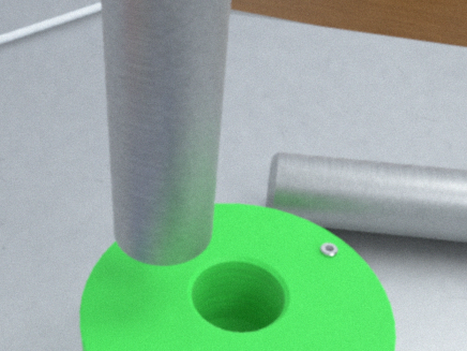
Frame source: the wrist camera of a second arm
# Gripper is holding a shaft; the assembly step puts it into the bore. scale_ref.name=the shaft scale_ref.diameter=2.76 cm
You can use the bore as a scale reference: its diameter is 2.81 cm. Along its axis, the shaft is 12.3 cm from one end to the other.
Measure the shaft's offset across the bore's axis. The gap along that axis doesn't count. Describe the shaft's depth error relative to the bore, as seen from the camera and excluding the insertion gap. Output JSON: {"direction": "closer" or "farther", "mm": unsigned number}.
{"direction": "farther", "mm": 1.8}

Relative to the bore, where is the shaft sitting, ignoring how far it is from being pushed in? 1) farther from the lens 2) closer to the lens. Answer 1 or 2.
1

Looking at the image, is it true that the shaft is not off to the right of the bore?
Yes

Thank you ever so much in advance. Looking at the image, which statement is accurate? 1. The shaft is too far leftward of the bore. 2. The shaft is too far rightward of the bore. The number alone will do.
1

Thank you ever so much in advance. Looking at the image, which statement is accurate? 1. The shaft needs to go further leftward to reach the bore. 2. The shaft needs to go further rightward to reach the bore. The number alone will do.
2
